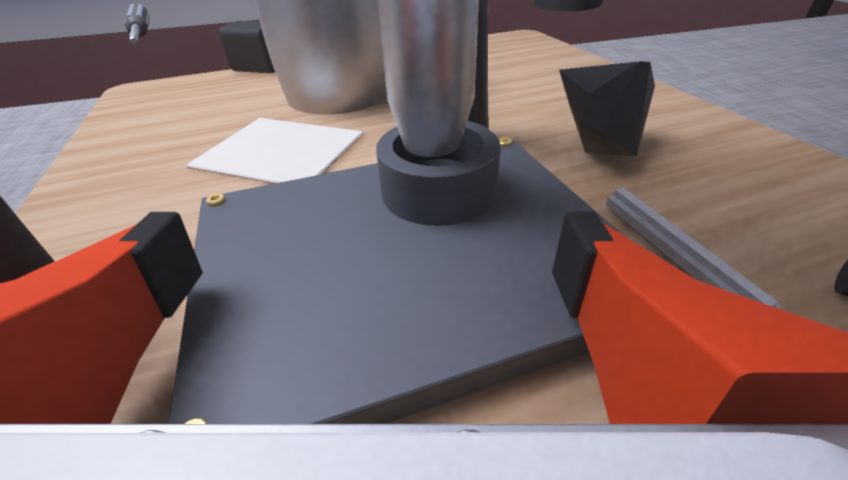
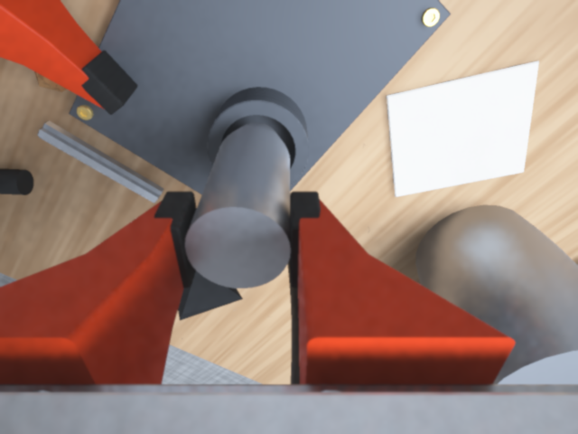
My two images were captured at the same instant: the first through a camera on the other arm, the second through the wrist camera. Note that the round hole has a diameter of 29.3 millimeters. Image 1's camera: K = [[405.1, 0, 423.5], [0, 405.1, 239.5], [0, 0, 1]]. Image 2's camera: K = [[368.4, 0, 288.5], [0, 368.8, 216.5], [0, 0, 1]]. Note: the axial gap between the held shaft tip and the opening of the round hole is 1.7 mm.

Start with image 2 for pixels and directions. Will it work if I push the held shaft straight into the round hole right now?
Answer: Not yet. Shift the held shaft 4 mm away from the viewer. Then slide it straight in.
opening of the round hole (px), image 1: (437, 143)
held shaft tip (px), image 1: (432, 143)
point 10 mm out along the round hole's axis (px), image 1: (437, 112)
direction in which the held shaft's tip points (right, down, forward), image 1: [0.04, 0.76, 0.64]
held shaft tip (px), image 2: (257, 144)
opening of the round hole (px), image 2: (258, 151)
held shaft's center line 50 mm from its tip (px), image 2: (243, 219)
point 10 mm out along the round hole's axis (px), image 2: (256, 163)
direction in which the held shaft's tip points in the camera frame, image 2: [0.00, -0.56, 0.83]
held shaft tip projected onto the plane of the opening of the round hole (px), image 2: (257, 142)
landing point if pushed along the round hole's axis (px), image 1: (432, 148)
